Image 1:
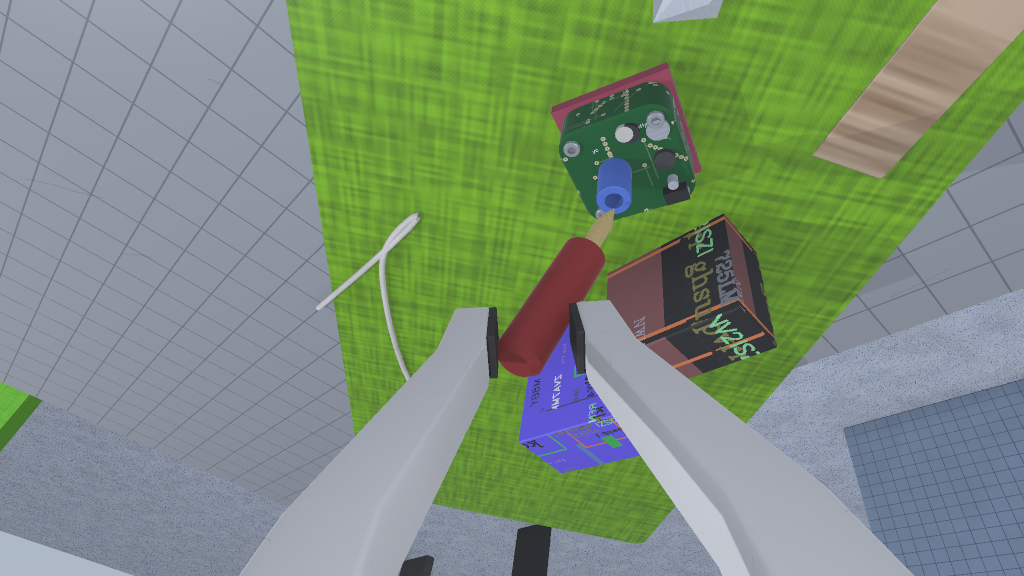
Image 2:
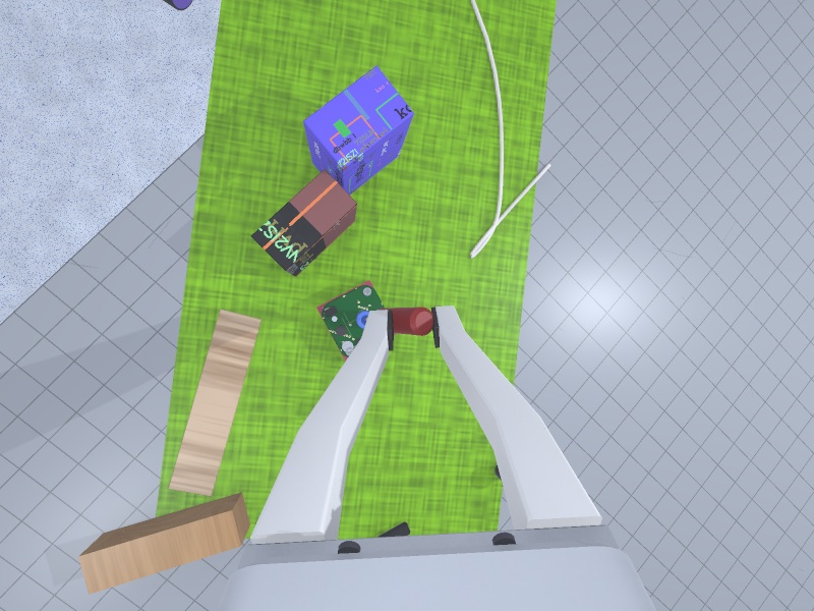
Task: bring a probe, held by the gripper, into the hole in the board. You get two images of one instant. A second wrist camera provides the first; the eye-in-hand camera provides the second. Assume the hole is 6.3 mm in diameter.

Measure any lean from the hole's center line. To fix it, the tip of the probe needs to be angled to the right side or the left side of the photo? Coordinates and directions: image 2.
It needs to be angled to the right side.
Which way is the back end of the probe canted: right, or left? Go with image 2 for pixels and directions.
It's canted right.
